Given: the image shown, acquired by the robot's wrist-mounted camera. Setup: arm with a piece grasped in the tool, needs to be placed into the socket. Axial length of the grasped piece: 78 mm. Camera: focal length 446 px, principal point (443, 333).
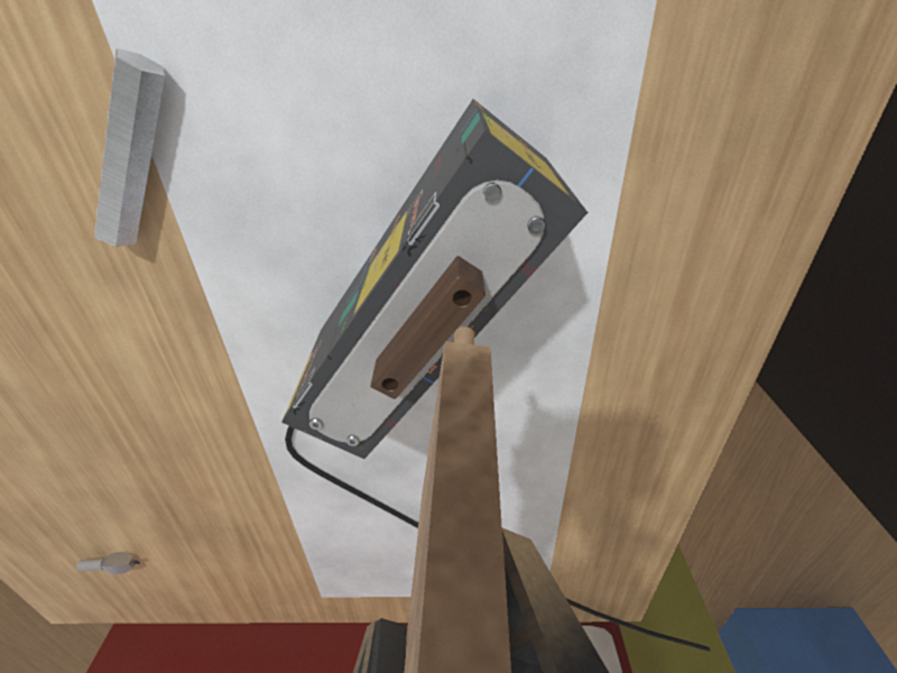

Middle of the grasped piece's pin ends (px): (453, 394)
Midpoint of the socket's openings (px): (423, 344)
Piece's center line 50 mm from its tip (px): (444, 571)
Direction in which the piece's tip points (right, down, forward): [0.05, -0.56, 0.83]
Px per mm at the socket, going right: 3.1
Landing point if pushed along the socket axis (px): (452, 348)

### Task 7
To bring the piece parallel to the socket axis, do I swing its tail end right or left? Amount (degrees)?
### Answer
Right, 2.4°

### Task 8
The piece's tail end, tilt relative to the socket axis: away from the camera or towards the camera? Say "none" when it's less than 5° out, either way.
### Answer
none

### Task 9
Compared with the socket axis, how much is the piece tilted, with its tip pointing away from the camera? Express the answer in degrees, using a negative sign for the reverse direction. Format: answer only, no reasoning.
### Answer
+0.1

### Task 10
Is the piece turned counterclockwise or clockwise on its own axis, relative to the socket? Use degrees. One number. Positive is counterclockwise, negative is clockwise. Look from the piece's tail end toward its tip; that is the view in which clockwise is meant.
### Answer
+28.1

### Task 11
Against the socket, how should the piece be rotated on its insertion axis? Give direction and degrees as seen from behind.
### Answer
Clockwise 28.1°

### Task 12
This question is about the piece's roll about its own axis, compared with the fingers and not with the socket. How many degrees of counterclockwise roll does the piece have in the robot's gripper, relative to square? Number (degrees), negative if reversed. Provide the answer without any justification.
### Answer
+28.1

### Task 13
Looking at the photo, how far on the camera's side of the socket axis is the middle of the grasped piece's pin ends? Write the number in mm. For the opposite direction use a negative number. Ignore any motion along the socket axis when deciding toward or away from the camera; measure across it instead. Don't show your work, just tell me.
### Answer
-1.2
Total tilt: 2.4°
